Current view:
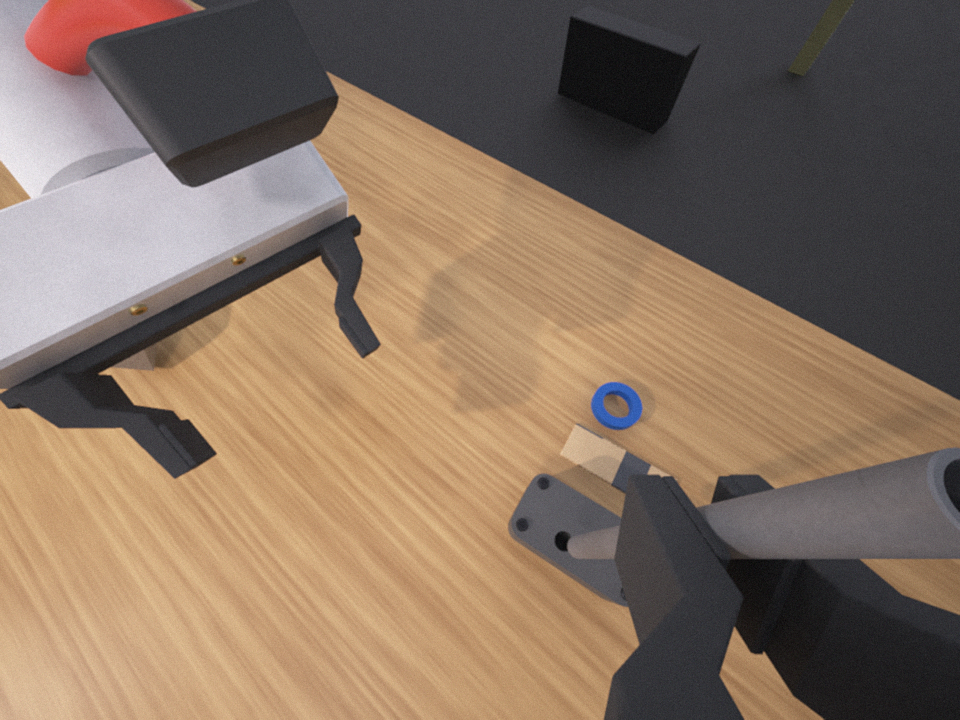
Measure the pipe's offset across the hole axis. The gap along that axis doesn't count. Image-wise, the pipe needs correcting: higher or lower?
Higher
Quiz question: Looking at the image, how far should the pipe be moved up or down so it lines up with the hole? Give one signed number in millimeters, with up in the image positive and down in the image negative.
+2.8 mm
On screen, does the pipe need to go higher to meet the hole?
Yes
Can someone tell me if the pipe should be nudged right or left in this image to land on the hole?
It should be nudged left.
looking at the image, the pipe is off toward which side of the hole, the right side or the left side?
the right side
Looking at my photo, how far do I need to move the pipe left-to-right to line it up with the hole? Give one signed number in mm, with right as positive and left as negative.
-1.0 mm
